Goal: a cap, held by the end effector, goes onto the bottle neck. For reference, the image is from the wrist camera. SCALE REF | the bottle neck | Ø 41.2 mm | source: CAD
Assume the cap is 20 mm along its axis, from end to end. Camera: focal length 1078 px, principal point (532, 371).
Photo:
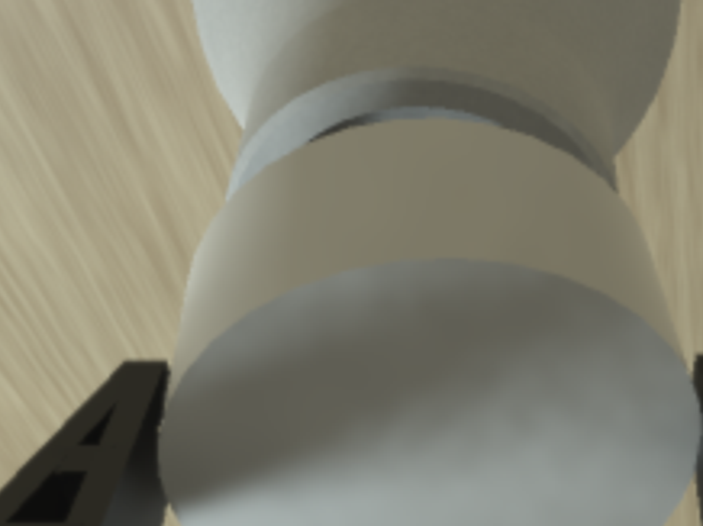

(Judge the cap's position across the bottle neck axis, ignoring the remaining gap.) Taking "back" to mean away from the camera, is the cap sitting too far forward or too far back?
too far back

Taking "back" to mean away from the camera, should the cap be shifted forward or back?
forward

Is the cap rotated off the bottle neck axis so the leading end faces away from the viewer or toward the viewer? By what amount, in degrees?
3 deg away

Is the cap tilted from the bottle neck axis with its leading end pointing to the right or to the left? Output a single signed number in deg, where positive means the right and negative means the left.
-4

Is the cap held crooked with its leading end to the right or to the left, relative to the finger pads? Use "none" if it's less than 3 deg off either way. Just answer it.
left
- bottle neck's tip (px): (426, 247)
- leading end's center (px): (428, 322)
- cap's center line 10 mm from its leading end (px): (432, 393)
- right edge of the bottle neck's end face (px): (613, 259)
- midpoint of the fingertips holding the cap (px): (435, 385)
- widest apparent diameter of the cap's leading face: 469 px
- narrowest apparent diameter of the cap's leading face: 357 px
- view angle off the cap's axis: 41 deg
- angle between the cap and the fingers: 5 deg
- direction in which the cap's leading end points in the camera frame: [-0.11, -0.68, 0.72]
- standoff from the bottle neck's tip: 10 mm
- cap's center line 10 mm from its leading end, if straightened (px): (424, 397)
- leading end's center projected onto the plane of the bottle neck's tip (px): (431, 258)
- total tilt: 5 deg
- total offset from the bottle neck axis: 1 mm
